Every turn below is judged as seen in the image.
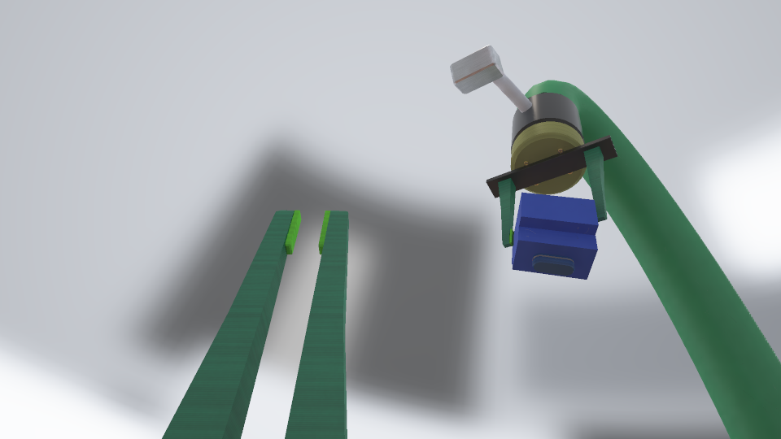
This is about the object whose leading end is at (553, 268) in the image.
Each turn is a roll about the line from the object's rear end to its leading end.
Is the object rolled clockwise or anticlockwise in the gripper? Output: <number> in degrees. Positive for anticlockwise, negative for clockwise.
-31
